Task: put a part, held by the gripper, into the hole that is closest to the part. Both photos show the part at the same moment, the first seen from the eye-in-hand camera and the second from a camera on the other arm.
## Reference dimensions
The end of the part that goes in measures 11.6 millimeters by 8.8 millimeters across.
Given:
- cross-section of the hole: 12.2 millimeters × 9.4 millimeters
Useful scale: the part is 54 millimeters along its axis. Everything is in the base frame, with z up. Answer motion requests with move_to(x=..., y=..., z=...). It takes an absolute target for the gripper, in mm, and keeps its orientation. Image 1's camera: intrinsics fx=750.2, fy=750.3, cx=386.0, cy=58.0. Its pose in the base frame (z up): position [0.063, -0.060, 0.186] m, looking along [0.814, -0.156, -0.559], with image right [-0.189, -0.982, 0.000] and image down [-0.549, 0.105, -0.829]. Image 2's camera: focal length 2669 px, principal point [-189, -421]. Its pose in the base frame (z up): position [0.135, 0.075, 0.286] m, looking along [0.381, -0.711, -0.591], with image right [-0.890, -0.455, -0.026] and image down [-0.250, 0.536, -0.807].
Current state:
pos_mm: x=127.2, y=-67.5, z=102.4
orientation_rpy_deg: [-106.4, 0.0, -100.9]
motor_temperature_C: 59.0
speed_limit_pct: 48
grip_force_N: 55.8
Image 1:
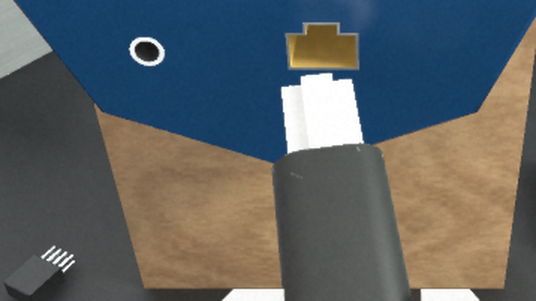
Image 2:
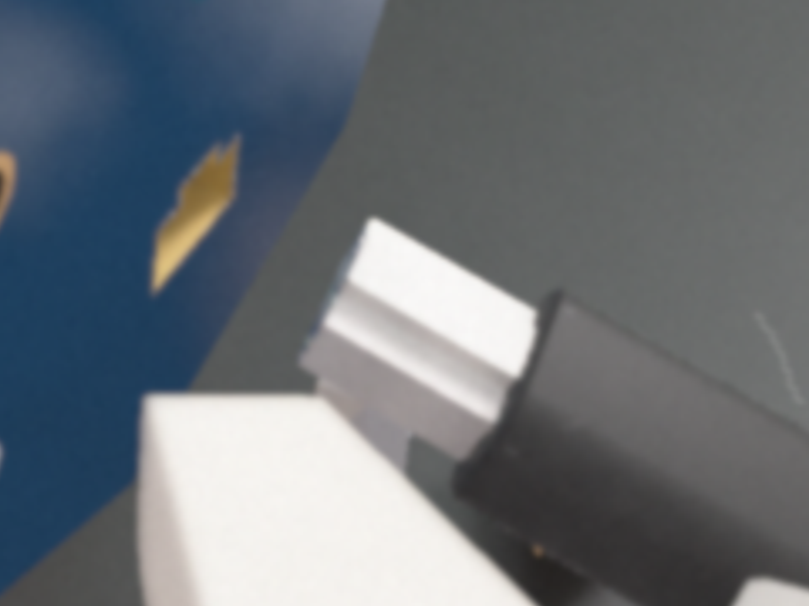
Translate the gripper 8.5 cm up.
move_to(x=127.2, y=-67.5, z=187.4)
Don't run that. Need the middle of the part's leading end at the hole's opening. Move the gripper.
move_to(x=140.0, y=-70.0, z=102.4)
